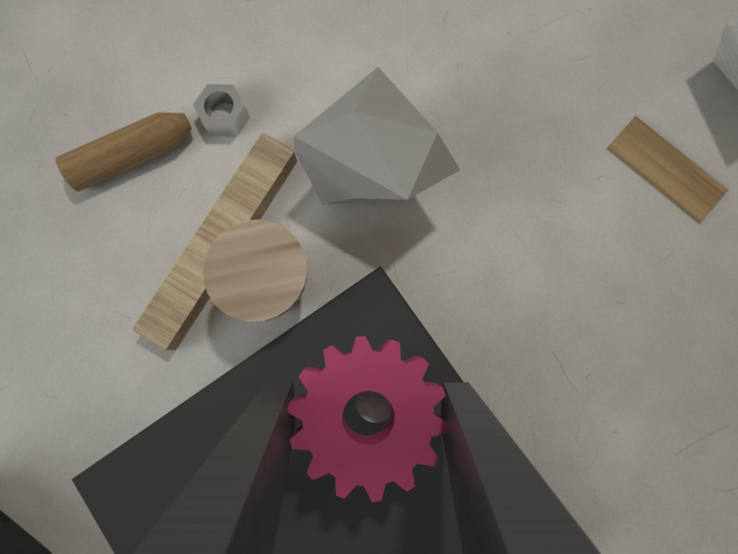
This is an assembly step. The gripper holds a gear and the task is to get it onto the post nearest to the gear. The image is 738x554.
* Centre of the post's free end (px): (376, 401)
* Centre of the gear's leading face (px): (367, 410)
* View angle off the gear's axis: 8 degrees
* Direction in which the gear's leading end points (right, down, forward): [-0.03, 0.11, 0.99]
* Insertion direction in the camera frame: [0.00, 0.16, 0.99]
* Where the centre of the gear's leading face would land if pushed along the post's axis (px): (367, 409)
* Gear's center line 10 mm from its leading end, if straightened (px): (366, 414)
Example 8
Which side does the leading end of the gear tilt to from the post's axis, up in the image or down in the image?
Up
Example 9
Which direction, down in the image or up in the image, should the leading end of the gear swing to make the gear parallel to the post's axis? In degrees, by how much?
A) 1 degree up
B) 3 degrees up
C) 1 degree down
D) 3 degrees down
D
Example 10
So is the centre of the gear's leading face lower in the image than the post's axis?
Yes
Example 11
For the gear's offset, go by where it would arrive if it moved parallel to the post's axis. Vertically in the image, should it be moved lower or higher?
Higher
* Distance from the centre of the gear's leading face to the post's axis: 3.4 mm
